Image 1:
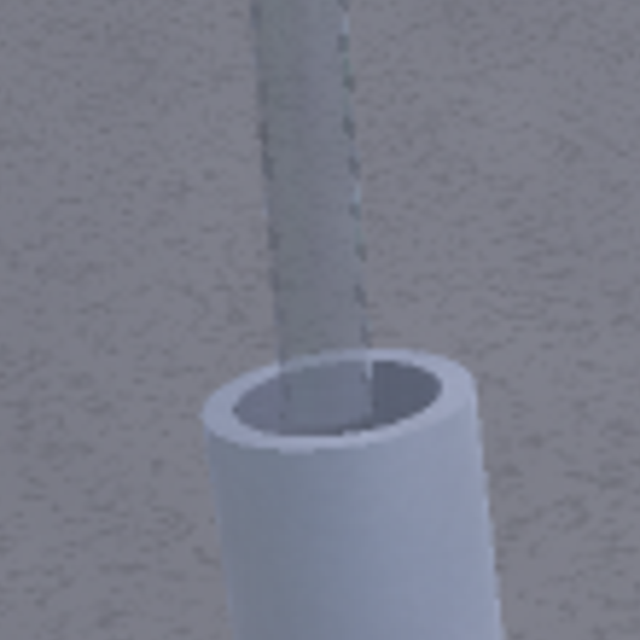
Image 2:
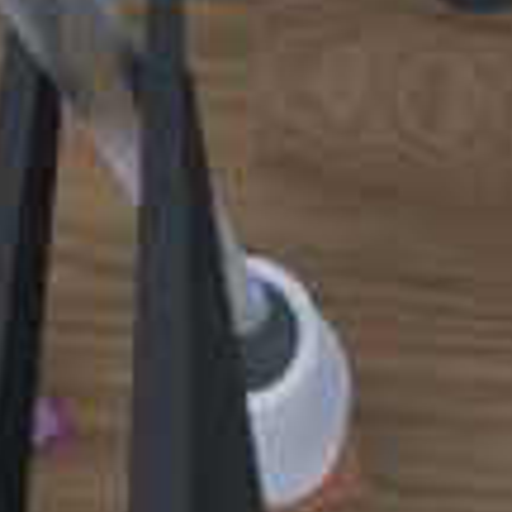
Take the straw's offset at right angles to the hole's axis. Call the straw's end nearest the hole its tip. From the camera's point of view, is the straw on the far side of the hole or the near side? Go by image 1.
The near side
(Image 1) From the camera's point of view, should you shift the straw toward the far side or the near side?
The far side
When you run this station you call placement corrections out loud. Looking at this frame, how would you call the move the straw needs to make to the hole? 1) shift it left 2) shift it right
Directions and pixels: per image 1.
2
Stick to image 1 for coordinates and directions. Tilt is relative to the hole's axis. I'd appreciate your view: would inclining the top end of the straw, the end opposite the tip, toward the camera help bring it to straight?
No
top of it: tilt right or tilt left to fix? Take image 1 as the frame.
left
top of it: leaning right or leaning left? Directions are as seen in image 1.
right
